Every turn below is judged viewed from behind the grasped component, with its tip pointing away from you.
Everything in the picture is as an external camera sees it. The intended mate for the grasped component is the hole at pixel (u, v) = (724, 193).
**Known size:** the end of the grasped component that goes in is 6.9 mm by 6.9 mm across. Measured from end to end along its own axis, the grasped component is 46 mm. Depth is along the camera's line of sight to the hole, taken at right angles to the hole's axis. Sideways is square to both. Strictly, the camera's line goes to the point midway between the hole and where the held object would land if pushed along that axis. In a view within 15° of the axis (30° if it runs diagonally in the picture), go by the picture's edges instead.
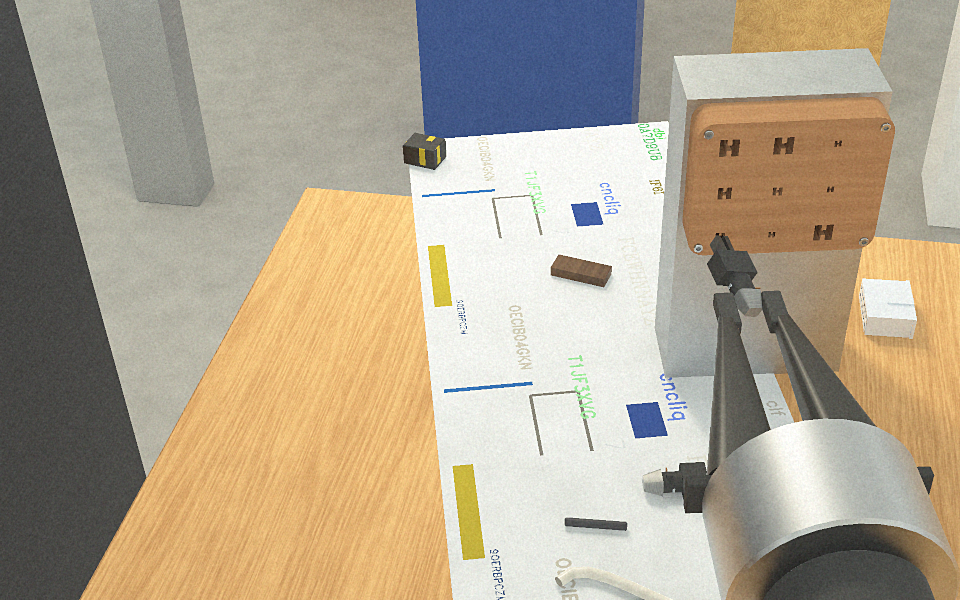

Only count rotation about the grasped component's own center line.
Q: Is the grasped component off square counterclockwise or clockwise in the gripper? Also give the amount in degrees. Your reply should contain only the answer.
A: Clockwise, 22 deg
